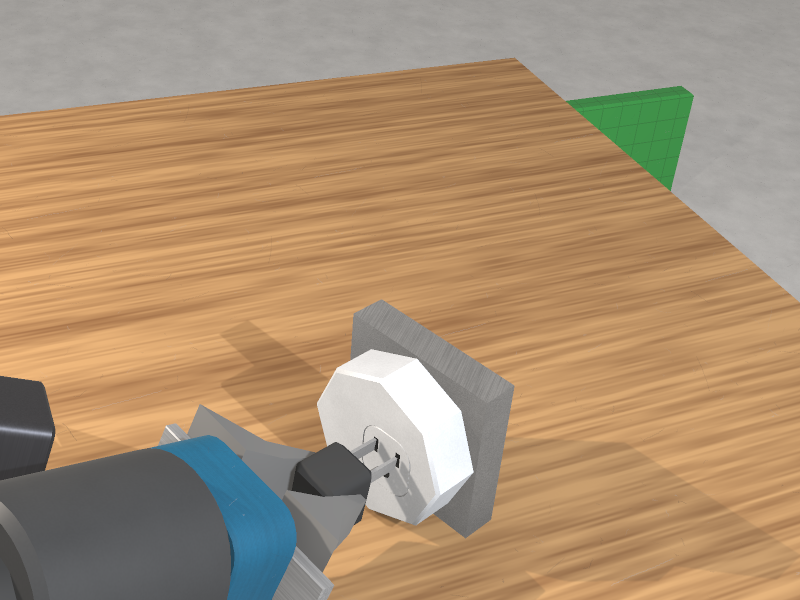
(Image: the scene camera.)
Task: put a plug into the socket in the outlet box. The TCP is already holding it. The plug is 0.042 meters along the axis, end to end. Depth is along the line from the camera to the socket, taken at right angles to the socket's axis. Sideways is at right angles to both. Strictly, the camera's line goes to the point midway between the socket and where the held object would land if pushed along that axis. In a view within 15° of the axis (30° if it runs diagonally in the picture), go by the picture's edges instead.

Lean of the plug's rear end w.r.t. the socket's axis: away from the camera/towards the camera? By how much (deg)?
1 degree towards
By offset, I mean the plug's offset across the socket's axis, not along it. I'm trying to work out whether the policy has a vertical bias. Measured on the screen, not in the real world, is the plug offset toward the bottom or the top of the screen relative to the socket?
Top
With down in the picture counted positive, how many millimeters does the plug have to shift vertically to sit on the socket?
0.7 mm
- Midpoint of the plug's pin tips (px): [382, 461]
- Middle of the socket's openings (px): [385, 461]
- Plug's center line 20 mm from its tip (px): [347, 482]
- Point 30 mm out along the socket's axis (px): [332, 494]
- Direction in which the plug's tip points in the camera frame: [0.71, -0.34, 0.62]
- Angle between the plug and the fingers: 19 degrees
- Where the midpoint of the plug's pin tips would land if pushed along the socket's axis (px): [385, 459]
